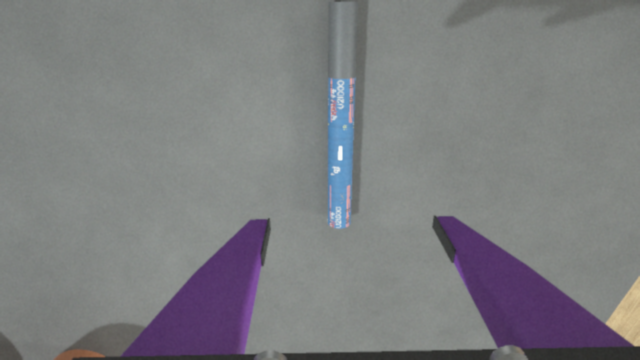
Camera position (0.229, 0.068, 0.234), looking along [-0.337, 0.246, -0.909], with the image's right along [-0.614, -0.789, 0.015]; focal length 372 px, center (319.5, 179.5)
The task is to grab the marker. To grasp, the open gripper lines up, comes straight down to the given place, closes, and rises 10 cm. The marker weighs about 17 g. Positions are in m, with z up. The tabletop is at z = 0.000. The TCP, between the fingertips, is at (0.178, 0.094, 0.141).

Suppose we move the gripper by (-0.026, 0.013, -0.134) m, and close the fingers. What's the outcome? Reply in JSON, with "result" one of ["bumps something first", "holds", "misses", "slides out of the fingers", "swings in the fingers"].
{"result": "holds"}
